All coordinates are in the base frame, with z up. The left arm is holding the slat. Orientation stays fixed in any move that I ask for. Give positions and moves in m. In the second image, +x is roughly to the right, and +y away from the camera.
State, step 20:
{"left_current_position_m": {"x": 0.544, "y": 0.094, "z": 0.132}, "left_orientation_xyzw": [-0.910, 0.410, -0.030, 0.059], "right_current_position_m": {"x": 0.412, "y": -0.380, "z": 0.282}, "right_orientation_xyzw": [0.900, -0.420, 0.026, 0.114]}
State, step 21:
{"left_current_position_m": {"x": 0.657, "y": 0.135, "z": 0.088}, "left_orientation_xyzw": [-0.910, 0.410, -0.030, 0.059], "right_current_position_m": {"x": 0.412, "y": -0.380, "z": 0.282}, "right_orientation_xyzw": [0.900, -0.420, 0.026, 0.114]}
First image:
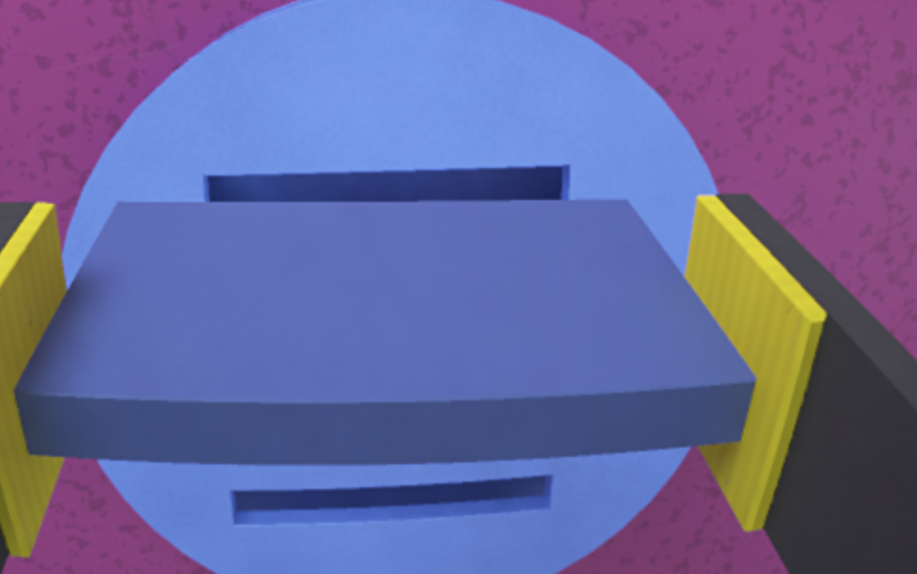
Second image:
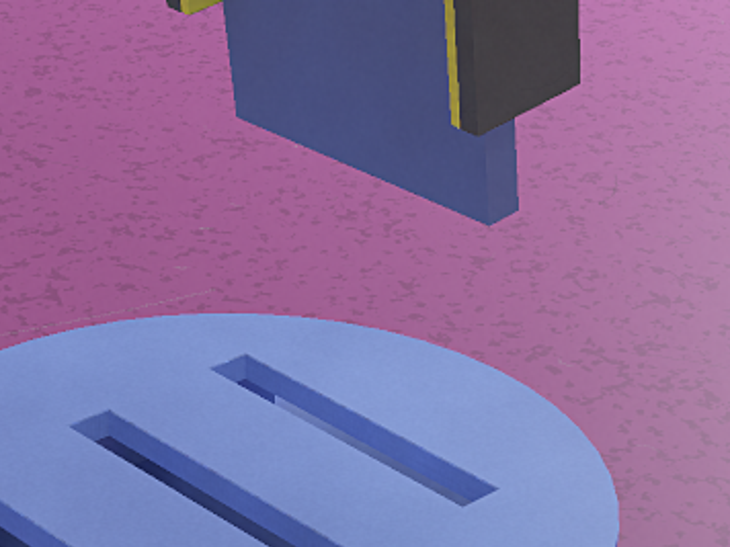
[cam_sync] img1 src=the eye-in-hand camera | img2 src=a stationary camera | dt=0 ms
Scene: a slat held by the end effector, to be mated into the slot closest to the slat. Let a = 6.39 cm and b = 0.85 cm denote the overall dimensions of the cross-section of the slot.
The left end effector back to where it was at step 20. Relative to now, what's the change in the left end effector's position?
{"x": -0.113, "y": -0.041, "z": 0.044}

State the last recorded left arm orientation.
[-0.910, 0.410, -0.030, 0.059]

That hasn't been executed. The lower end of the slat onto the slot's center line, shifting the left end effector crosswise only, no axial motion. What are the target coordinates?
{"x": 0.654, "y": 0.125, "z": 0.088}
